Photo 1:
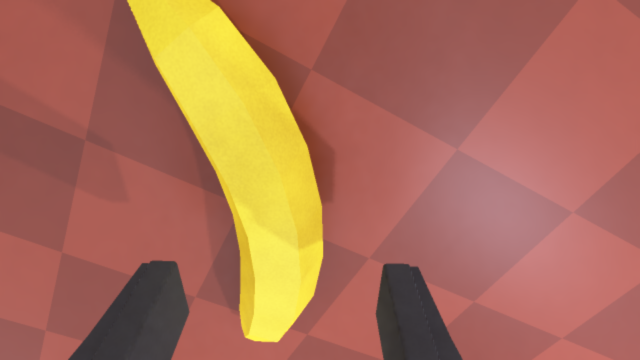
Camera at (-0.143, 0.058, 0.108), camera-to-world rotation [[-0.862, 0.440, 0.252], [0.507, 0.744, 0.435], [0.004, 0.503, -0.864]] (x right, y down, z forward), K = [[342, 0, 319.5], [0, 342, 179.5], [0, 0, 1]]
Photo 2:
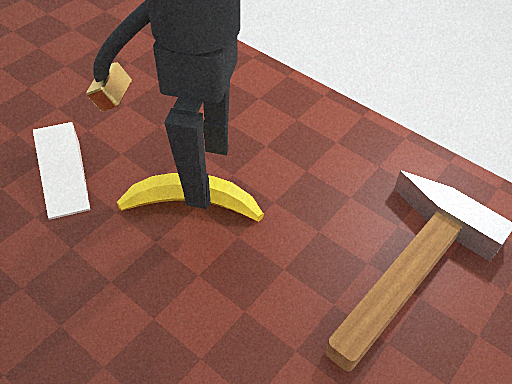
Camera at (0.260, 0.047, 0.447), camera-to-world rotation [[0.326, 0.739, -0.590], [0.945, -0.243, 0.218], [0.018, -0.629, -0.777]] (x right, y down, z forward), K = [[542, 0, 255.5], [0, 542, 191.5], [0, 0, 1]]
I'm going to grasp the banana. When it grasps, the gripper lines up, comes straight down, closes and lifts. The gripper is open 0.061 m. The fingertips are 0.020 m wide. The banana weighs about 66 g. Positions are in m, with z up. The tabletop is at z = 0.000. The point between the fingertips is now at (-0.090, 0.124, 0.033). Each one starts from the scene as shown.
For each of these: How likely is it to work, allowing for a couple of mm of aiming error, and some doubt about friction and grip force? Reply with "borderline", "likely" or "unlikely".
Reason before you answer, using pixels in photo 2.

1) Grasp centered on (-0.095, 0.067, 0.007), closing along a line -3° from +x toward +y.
Open fingertips: (149, 179) and (159, 225)
Their height above the table: 0.007 m
Way in: clear.
The fingers overlap it by 0.019 m from their tips.
Width at the pads: 0.029 m
Once gripped, the pads press on it head-on.
Weight: about 66 g
Center of mass: (191, 192), 0.040 m horizontally from the middle of where it's gripped
The pads can hold that.
Answer: likely

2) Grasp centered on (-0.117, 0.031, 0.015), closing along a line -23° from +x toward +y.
Open fingertips: (107, 213) and (121, 166)
Their height above the table: 0.015 m
Way in: clear.
Between the pads: nothing. They close 0.001 m short of it.
Answer: unlikely
